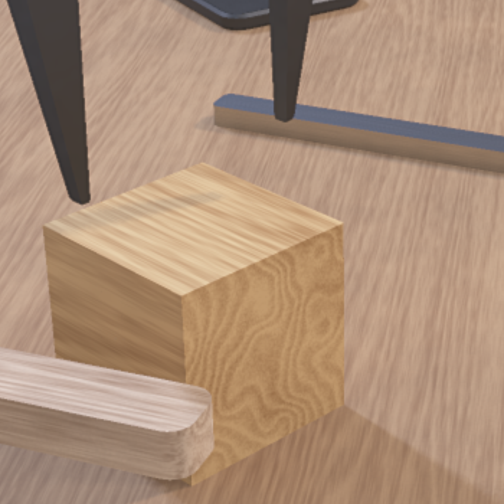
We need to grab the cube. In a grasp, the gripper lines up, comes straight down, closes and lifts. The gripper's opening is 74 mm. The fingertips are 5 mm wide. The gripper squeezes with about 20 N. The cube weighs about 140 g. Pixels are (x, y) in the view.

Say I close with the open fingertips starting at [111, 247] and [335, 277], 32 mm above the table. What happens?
It slips out as the fingers close.
